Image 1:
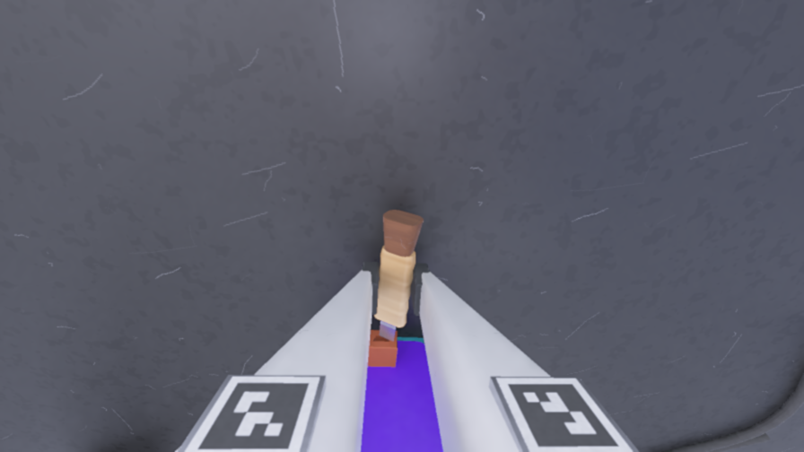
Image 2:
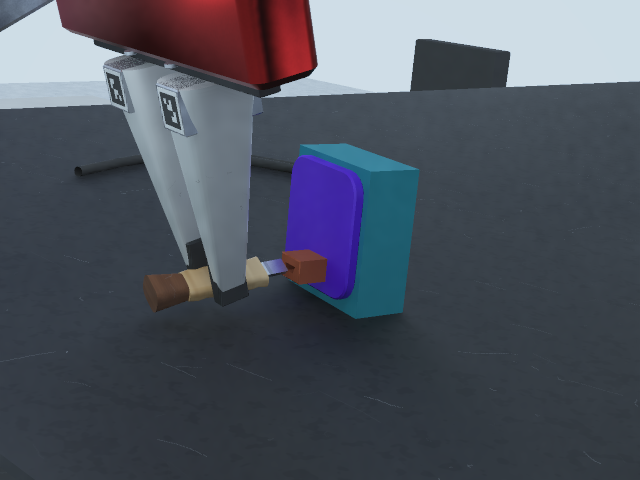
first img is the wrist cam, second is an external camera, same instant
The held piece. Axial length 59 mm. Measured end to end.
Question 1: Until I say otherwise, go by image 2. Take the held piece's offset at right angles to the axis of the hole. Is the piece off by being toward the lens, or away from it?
Away from the lens, 3 mm.
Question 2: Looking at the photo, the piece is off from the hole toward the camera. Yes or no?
No
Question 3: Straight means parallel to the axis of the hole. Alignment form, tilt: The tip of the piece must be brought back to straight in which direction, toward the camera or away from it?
The tip must be brought back 4° away from the camera.
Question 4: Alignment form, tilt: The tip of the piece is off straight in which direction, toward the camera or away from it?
The tip is off straight by 4° toward the camera.
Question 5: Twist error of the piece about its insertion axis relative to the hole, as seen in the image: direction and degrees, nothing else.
clockwise 27°
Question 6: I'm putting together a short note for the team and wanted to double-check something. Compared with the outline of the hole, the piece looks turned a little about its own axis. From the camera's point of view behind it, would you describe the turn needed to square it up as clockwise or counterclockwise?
Counterclockwise
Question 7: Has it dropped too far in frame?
No
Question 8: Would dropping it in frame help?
Yes
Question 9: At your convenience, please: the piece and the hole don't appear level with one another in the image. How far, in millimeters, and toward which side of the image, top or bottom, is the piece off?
Toward the top, 1 mm
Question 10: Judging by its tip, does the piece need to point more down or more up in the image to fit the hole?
down
